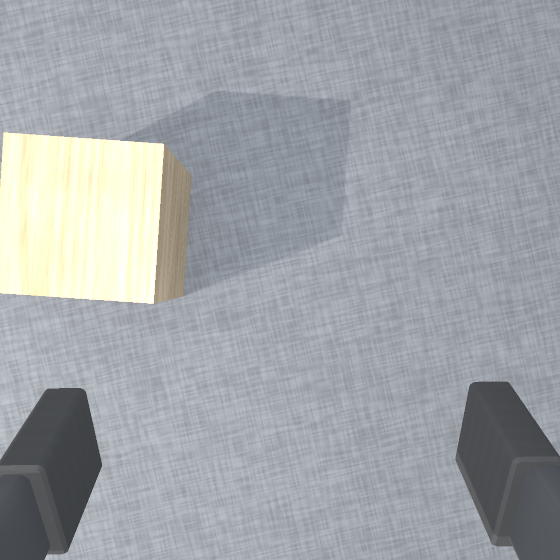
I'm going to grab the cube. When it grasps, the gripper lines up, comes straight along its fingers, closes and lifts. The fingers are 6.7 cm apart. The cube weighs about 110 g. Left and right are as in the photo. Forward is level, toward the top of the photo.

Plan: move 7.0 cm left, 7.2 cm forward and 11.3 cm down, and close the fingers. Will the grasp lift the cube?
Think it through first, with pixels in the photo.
Open fingertips: (22, 166) and (188, 164)
Their height above the table: 3.3 cm
Way in: clear.
The fingers overlap it by 3.1 cm from their tips.
Width at the pads: 5.8 cm
Once gripped, the pads press on it head-on.
Weight: about 110 g
Center of mass: (106, 225)
The pads can hold that.
Answer: Yes.

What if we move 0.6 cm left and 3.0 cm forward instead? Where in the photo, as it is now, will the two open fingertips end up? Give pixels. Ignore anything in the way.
(61, 265) and (428, 260)

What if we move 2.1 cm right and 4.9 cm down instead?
(231, 374) and (470, 370)

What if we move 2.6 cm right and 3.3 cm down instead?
(246, 386) and (514, 382)

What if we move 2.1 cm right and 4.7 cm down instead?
(231, 375) and (472, 371)

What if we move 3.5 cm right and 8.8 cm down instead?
(282, 351) and (468, 348)

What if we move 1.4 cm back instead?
(96, 504) and (461, 498)
